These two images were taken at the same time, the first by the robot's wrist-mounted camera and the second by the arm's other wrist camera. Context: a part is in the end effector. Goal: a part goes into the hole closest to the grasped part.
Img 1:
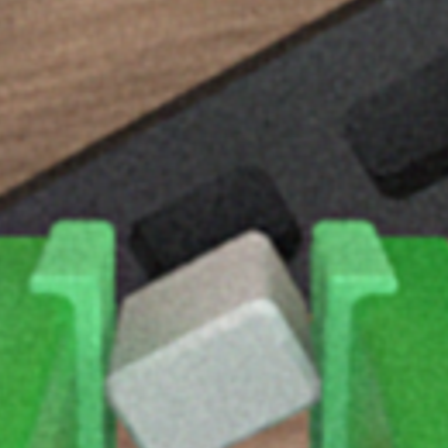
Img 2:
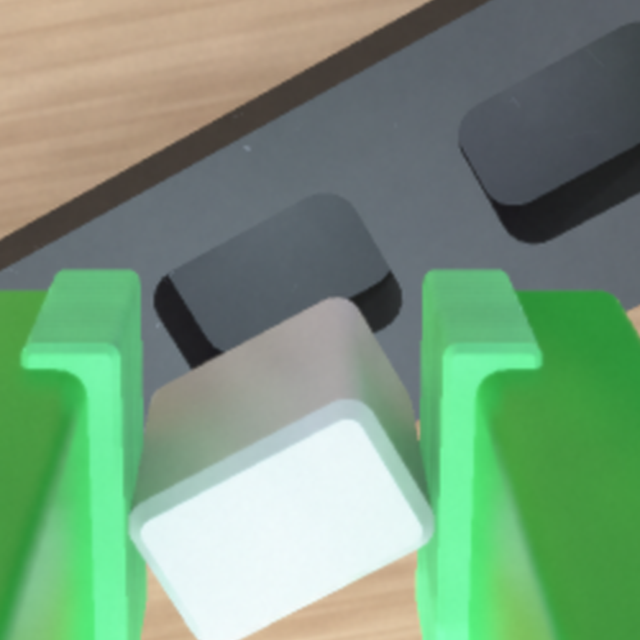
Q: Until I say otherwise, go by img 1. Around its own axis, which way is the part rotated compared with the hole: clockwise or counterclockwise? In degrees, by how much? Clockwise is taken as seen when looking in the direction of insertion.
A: 0°

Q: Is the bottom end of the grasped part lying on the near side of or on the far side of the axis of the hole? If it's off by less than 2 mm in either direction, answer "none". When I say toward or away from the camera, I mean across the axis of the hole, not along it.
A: none

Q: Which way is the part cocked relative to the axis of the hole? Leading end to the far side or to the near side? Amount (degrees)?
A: 0°

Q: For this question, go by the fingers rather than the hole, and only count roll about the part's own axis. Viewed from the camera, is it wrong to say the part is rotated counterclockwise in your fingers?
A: No

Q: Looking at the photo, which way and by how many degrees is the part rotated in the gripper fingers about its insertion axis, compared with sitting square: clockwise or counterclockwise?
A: counterclockwise, 30°

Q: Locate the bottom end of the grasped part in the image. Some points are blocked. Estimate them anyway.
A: (213, 307)

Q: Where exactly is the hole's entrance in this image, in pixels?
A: (215, 240)

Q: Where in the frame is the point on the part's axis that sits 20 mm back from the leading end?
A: (213, 394)

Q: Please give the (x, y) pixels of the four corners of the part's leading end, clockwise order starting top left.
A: (127, 304), (256, 235), (300, 310), (172, 376)

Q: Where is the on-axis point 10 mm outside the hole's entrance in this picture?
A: (215, 268)

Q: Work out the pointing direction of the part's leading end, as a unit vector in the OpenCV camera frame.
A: [0.00, -0.21, 0.98]

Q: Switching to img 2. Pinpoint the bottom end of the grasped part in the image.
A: (280, 400)

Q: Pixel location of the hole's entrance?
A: (278, 300)

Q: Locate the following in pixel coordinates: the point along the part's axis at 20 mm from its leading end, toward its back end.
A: (281, 532)

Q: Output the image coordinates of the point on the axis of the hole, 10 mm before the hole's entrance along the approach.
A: (278, 342)

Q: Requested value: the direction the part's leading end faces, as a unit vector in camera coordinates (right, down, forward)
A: [0.00, -0.23, 0.97]

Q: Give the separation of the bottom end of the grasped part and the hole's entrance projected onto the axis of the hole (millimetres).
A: 21.8 mm

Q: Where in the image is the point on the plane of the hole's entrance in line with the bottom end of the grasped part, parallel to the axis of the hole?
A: (279, 300)

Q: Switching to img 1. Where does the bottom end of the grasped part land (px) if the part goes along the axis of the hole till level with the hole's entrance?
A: (214, 240)

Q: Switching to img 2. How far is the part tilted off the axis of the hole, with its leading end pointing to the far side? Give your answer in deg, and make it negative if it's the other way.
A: 0

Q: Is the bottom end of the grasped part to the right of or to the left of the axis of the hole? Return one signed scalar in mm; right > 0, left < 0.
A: 0.1
